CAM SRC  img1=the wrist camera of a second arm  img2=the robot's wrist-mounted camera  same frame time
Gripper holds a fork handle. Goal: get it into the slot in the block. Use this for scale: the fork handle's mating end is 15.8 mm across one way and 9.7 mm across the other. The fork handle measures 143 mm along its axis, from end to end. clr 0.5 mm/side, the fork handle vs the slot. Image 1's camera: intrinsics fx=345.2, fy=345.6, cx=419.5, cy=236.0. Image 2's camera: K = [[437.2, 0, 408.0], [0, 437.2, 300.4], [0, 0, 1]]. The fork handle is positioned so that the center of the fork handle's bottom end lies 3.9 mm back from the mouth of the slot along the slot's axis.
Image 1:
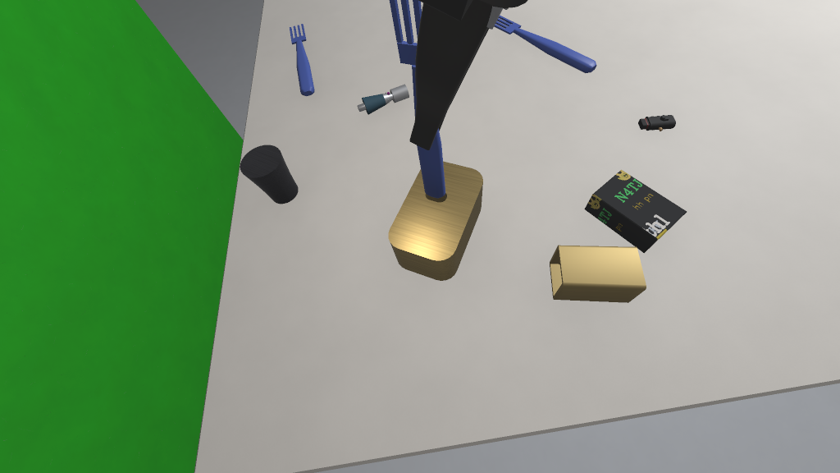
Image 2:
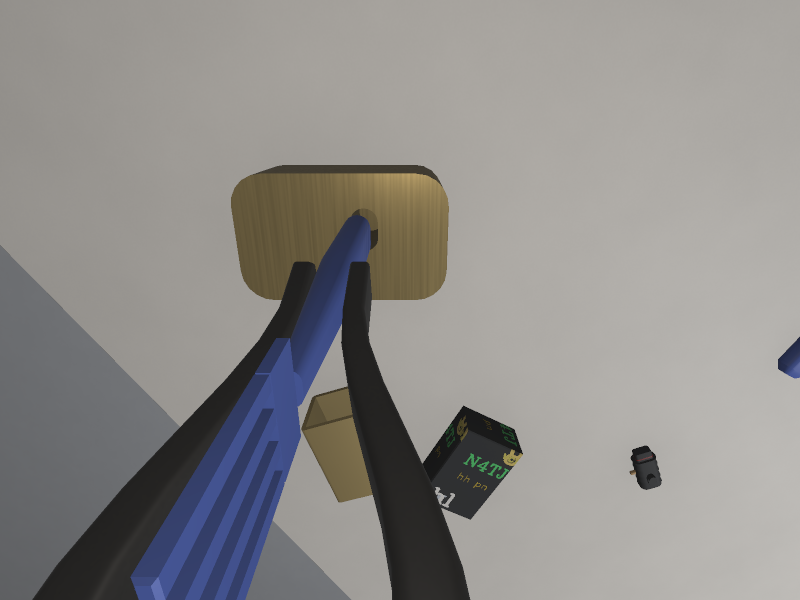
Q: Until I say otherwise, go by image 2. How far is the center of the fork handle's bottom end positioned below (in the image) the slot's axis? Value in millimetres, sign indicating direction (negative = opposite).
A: 0.5
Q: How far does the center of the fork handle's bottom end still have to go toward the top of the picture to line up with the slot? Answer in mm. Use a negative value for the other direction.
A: 0.5
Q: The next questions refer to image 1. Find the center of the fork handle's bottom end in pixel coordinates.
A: [435, 194]
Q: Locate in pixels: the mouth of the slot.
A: [436, 195]
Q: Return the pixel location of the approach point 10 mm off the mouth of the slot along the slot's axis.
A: [435, 187]
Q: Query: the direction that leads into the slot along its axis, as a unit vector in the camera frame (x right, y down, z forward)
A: [0.11, 0.48, 0.87]
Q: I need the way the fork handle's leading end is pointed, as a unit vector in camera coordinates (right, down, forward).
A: [0.11, 0.48, 0.87]
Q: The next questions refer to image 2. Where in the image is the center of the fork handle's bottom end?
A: [358, 233]
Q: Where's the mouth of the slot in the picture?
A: [364, 230]
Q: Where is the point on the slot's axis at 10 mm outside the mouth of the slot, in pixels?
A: [361, 236]
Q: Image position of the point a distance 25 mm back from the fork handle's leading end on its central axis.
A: [350, 251]
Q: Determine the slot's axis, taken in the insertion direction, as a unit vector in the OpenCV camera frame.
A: [0.00, -0.38, 0.93]
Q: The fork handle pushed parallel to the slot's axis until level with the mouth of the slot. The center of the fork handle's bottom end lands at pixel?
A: [359, 231]
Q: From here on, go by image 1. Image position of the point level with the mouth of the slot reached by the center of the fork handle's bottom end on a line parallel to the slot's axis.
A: [435, 197]
